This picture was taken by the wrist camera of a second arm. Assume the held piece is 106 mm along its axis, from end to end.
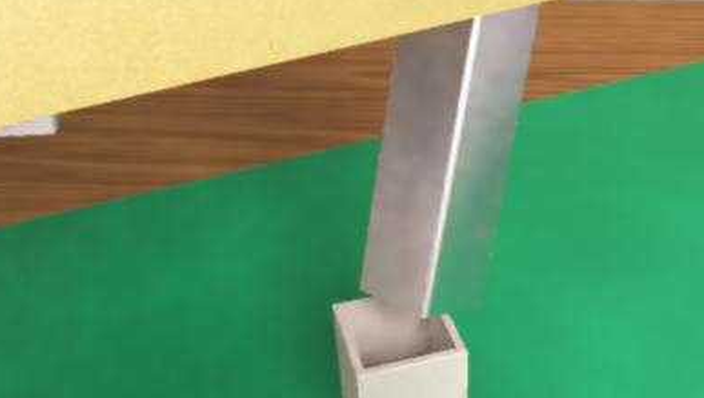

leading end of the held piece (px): (420, 296)
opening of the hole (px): (397, 327)
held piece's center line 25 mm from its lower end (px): (439, 185)
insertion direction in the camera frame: [-0.01, 0.76, 0.65]
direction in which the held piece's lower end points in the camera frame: [-0.18, 0.94, 0.30]
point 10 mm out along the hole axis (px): (396, 293)
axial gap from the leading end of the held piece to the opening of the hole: 7.7 mm
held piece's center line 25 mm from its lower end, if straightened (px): (417, 201)
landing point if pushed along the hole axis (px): (420, 322)

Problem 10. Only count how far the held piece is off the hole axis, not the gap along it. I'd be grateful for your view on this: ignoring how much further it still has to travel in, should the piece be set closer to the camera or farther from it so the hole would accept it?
closer

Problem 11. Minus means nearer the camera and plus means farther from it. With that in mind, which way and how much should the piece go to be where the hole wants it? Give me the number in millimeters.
-1.2 mm

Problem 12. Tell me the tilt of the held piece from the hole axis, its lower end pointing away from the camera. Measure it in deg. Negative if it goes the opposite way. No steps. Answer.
-22.2

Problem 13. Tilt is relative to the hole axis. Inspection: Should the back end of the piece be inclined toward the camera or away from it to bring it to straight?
The back end should be inclined 22.2° toward the camera.

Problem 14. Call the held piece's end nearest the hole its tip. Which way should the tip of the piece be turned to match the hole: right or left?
Right

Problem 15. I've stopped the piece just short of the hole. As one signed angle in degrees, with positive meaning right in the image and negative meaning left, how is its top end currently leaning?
11.2°

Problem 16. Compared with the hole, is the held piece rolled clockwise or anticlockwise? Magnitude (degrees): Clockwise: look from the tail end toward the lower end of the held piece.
30.1° anticlockwise

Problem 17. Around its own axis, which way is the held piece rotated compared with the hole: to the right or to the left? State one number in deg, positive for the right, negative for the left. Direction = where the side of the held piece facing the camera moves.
+30.1
